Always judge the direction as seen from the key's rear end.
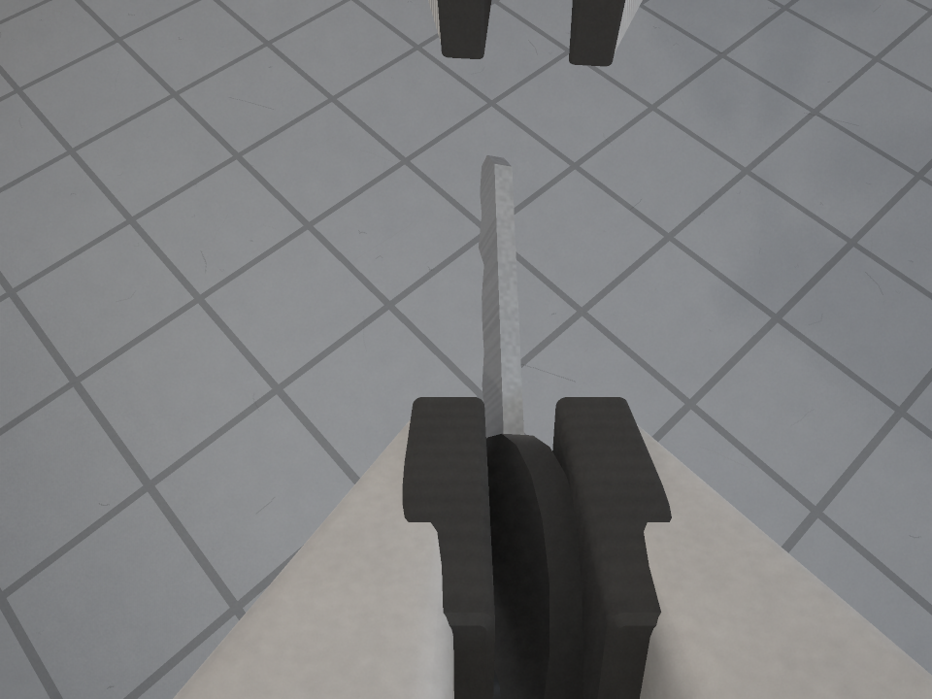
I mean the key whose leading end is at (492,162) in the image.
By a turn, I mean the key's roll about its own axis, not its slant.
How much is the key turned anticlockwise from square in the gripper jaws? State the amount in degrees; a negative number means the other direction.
-15

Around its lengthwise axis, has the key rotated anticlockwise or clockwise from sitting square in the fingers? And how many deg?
clockwise, 15°
